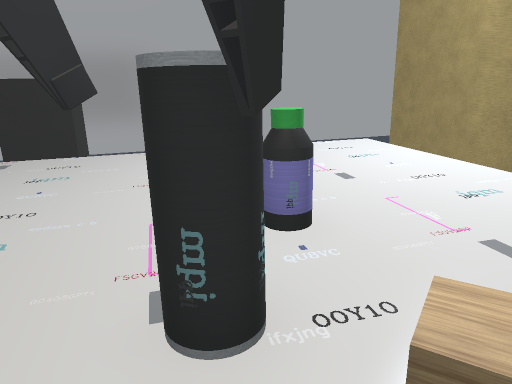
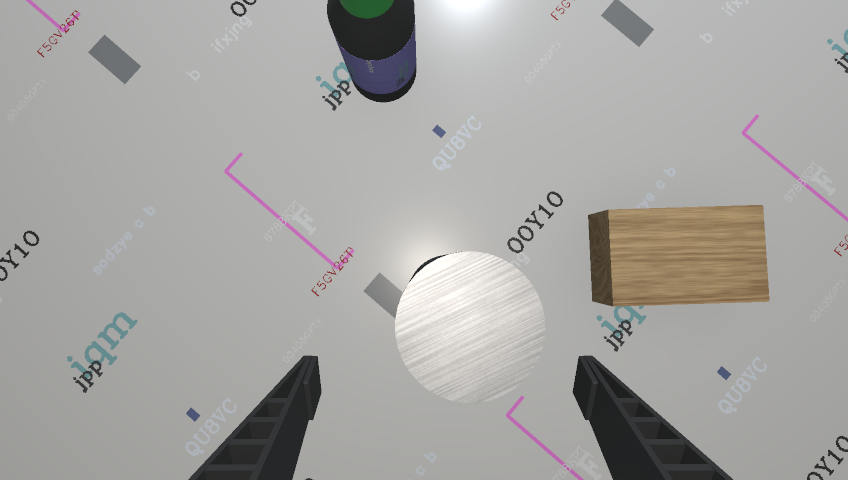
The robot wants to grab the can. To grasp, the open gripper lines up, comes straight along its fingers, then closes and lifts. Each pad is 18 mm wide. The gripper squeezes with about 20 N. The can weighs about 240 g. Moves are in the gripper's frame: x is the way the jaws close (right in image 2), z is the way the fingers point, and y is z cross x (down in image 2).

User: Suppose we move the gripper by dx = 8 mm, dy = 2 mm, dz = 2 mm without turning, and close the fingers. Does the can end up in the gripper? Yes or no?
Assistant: No
